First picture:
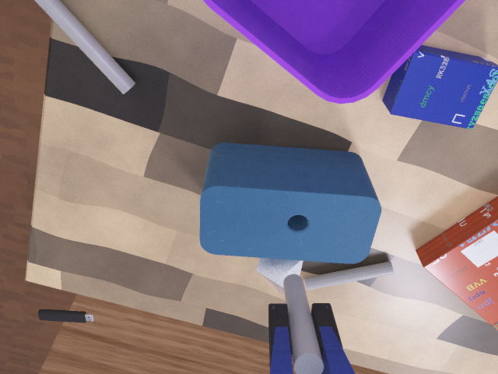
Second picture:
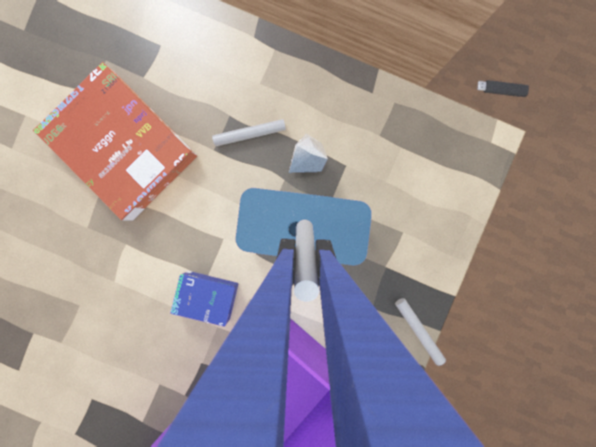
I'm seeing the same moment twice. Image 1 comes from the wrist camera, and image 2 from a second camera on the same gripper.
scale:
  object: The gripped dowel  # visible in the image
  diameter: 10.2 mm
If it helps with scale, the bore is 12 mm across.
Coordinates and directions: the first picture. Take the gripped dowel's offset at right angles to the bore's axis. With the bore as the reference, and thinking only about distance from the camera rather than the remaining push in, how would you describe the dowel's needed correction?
Closer to the camera

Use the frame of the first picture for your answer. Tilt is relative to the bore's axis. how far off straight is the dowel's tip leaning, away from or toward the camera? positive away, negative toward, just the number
+22°

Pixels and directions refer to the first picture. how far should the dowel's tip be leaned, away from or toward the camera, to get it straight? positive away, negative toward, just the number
-22°

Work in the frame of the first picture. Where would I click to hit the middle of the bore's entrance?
[298, 223]

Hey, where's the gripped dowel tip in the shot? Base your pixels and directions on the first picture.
[293, 283]

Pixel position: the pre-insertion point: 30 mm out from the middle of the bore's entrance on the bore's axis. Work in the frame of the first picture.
[302, 258]

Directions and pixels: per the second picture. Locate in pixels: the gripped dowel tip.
[304, 227]

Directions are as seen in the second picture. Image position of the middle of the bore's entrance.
[295, 229]

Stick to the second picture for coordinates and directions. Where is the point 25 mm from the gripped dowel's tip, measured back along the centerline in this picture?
[305, 244]

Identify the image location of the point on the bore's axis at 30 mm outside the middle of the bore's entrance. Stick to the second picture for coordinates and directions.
[295, 229]

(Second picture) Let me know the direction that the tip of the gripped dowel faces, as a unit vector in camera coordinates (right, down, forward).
[0.01, -0.37, 0.93]

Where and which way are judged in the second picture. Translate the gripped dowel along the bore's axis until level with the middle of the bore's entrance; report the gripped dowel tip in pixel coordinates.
[303, 226]

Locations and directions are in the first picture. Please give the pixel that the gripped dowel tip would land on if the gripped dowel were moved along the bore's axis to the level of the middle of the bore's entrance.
[288, 226]
